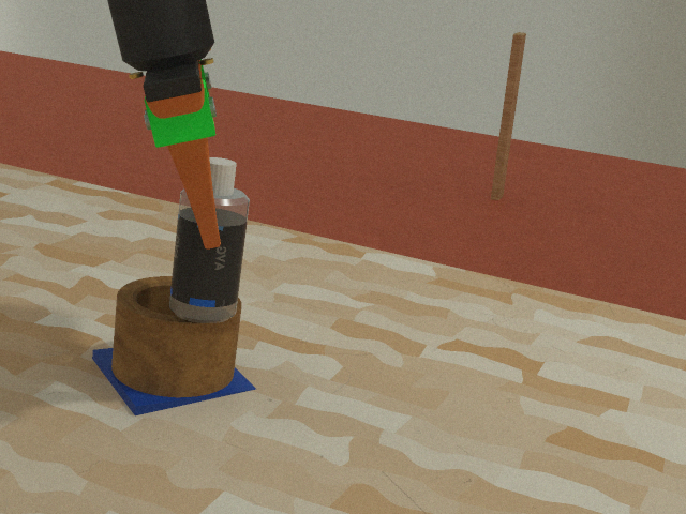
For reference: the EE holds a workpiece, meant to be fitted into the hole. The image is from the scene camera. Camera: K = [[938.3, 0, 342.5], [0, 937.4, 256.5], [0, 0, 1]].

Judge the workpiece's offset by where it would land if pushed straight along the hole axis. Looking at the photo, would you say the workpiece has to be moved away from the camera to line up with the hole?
Yes
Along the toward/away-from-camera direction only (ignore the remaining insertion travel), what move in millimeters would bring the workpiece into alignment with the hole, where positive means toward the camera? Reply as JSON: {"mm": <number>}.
{"mm": -17}
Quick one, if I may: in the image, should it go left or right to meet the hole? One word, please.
left
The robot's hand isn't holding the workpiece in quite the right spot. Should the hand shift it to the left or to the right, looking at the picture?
It should shift it to the left.
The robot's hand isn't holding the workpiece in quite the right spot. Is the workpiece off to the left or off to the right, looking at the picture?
It's off to the right.
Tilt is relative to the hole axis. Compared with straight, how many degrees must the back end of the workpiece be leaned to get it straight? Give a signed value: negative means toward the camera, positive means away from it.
-1.7°
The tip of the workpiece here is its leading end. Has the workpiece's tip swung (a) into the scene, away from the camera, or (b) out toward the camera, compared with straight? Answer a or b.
b
